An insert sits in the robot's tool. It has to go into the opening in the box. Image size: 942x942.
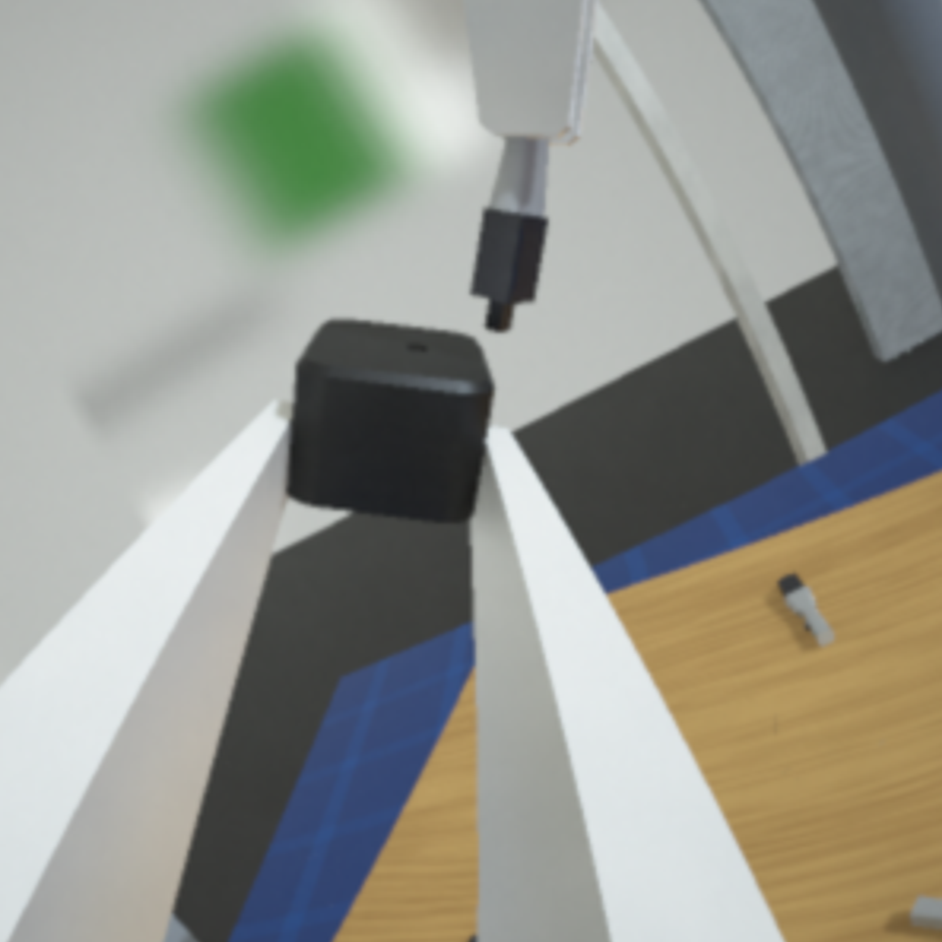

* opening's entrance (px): (416, 347)
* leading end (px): (497, 330)
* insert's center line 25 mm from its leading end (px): (523, 173)
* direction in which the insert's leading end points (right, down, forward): [-0.13, 0.91, 0.38]
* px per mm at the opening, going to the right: 6.3
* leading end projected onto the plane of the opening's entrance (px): (492, 359)
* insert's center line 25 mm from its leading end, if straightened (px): (519, 172)

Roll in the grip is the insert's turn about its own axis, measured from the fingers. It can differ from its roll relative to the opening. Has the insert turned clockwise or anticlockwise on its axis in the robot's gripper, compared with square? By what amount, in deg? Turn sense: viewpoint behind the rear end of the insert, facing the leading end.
Hard to tell from this view: probably between 42° clockwise and 12° anticlockwise. I'd look again from closer, or from another side.

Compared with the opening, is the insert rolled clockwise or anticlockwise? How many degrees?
Unclear from this view: probably between 42° clockwise and 12° anticlockwise. A closer look or another angle would help.

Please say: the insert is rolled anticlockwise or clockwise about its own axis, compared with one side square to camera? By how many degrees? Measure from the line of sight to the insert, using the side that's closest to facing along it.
Unclear from this view: probably between 50° clockwise and 4° anticlockwise. A closer look or another angle would help.

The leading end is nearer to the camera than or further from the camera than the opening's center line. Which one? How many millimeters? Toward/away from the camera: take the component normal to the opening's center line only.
Hard to tell from this view: probably between 8.0 mm nearer and 2.0 mm further. A closer look or another angle would help.
